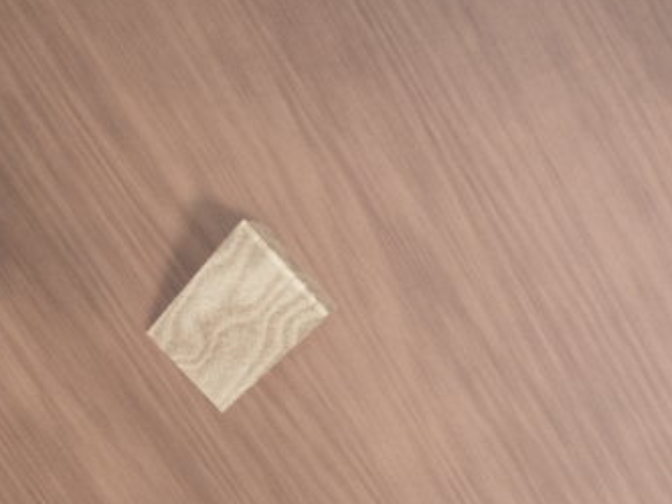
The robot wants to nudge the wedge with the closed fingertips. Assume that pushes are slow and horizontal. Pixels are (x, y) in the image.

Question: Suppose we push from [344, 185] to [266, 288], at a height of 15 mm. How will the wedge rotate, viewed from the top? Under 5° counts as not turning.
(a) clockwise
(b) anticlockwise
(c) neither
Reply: c

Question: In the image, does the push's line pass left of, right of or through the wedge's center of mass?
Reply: Through it

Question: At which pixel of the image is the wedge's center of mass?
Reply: [253, 306]

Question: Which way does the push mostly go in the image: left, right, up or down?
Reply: down
